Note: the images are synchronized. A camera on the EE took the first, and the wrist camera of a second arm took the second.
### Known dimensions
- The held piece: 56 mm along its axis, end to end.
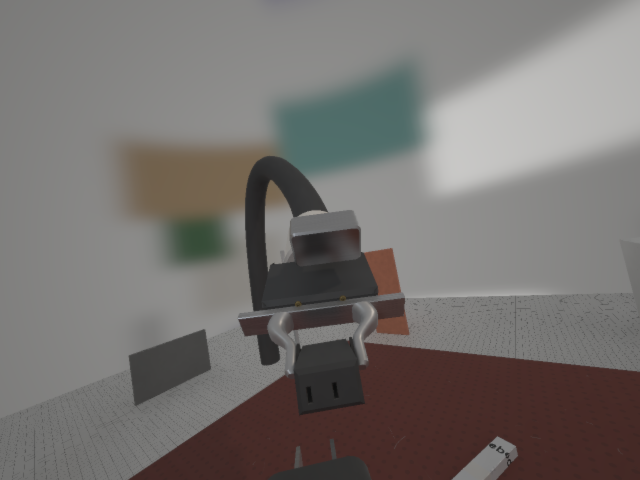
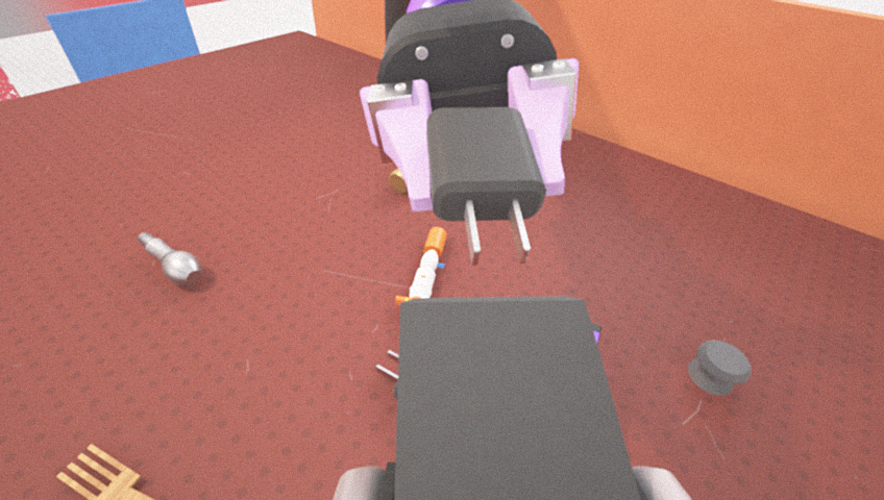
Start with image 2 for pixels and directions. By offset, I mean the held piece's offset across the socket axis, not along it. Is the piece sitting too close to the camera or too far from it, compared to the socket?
Too far

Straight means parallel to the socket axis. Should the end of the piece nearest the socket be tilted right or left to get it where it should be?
left

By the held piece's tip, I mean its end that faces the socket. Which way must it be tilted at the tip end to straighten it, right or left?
left

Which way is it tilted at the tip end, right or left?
right

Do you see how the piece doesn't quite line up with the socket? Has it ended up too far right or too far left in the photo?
It's ended up too far right.
